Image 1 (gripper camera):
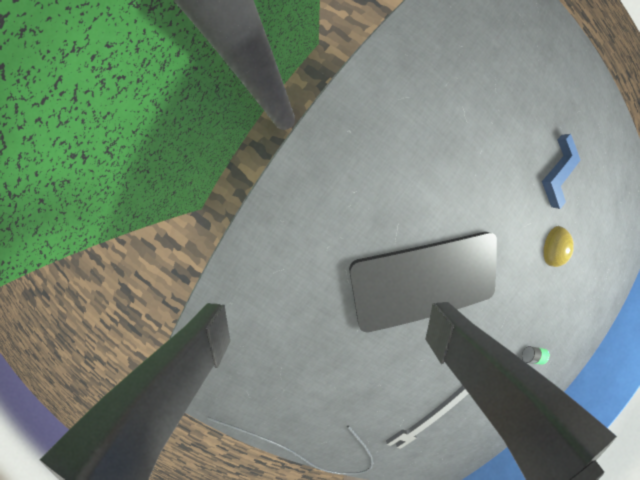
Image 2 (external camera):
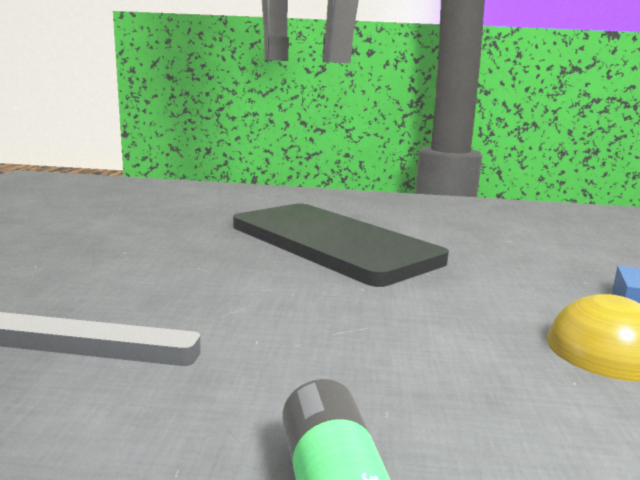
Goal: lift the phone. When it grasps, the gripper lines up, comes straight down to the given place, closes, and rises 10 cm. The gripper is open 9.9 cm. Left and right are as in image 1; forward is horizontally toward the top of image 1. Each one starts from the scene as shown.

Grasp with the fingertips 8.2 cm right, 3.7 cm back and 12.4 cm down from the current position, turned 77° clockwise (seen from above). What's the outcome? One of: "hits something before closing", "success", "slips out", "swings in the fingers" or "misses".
success

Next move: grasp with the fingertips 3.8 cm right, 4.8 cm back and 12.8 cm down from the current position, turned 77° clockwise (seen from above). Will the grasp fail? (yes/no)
no

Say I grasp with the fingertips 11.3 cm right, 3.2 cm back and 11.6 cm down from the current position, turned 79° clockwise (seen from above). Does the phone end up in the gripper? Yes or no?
No

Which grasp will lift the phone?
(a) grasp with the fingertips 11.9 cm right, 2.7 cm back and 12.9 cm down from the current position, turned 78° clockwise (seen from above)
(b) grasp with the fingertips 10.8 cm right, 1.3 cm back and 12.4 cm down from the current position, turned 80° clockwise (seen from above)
(a)

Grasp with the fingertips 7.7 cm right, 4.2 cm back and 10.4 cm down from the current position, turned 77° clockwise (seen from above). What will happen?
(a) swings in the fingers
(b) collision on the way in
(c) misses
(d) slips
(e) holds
c

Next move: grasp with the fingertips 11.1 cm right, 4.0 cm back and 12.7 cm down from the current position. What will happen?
A finger hits the phone on the way in.

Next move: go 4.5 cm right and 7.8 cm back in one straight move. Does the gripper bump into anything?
No

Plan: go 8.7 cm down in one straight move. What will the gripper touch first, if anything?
Nothing

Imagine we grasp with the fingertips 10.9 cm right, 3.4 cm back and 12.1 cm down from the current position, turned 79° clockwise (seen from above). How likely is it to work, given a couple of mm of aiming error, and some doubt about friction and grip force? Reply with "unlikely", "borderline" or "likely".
borderline
